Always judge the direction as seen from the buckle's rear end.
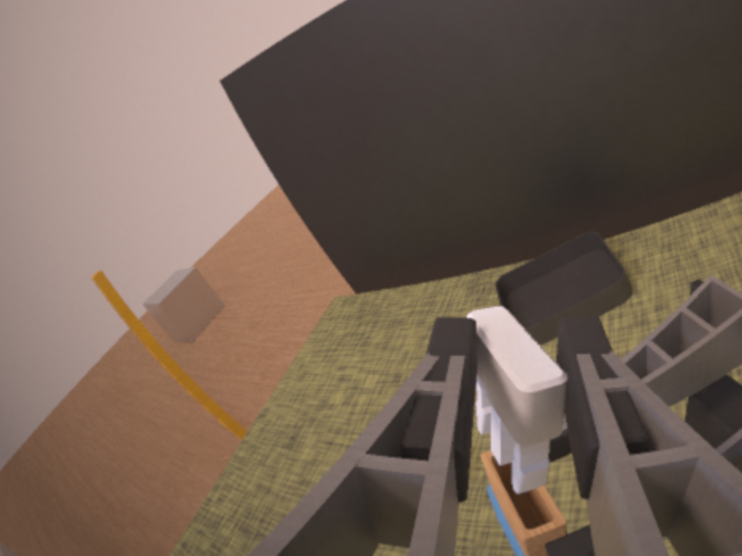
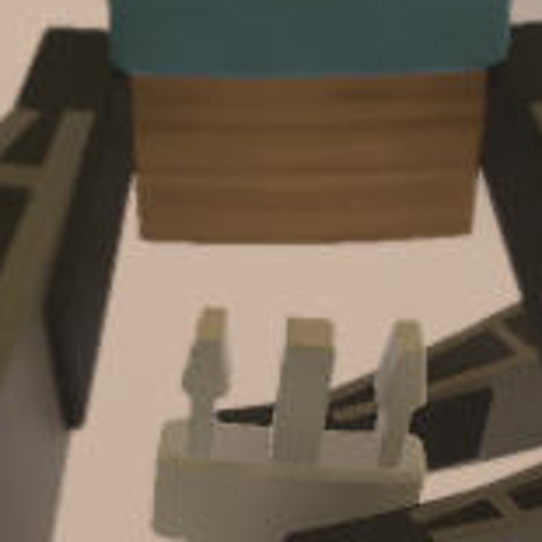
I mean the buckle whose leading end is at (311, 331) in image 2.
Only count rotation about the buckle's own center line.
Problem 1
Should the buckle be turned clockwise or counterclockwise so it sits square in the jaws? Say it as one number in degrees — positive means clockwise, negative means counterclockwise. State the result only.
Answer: 22
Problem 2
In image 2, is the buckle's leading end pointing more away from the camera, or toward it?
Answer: toward
